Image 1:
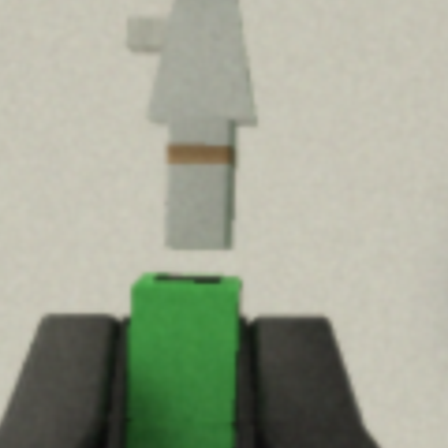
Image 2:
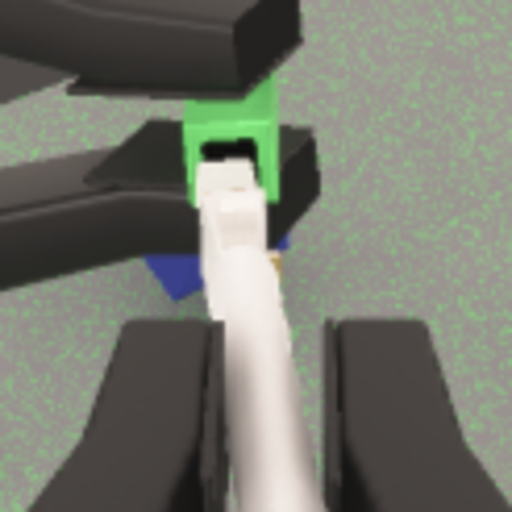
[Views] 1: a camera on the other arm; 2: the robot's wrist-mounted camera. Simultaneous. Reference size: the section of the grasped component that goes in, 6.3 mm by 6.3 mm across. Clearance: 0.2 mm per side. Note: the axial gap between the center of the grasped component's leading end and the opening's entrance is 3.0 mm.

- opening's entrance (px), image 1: (188, 279)
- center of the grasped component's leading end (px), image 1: (199, 249)
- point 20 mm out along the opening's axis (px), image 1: (194, 71)
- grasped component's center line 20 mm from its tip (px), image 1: (205, 41)
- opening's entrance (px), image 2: (230, 165)
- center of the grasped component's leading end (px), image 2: (224, 185)
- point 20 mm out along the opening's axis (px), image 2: (224, 247)
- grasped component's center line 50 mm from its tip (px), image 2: (266, 425)
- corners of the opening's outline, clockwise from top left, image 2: (199, 141), (256, 137), (261, 189), (204, 193)
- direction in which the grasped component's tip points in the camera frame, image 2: [-0.06, -0.58, 0.81]
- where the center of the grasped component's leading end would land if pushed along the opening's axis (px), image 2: (225, 173)
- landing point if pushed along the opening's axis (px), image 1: (198, 280)

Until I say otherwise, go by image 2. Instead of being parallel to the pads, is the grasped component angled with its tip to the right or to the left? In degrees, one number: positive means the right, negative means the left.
-6.4

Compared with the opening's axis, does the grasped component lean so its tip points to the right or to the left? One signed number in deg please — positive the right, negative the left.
-6.3

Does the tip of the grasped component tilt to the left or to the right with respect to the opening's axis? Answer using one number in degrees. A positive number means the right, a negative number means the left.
-6.3

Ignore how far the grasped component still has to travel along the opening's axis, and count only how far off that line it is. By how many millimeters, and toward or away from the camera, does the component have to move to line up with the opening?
1.1 mm toward the camera.

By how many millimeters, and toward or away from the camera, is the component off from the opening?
1.1 mm away from the camera.

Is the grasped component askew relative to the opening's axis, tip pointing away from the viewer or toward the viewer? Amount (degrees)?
away, 1.4°
